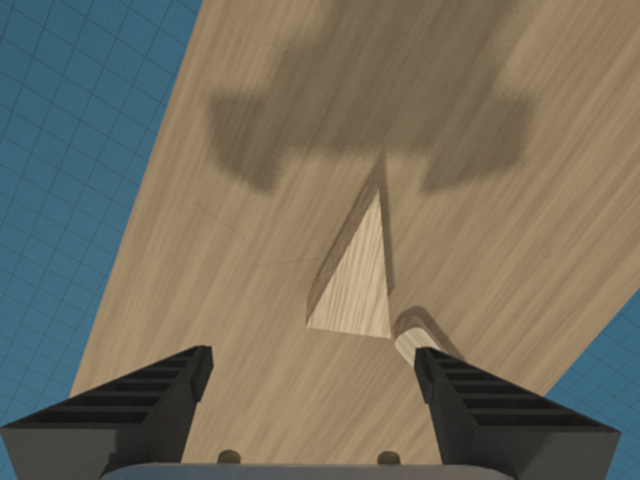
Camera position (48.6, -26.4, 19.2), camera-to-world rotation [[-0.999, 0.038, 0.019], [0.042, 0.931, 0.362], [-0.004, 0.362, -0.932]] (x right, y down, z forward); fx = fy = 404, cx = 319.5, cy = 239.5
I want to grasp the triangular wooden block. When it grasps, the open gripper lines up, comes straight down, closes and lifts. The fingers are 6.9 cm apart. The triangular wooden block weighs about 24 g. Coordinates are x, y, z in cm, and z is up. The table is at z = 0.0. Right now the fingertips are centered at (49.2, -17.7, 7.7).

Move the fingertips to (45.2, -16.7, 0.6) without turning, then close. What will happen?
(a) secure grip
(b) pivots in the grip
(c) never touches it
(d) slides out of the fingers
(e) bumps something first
e

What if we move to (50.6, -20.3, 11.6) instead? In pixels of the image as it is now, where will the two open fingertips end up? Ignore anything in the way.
(96, 369) and (393, 371)

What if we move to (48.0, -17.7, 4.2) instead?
(261, 302) and (424, 303)
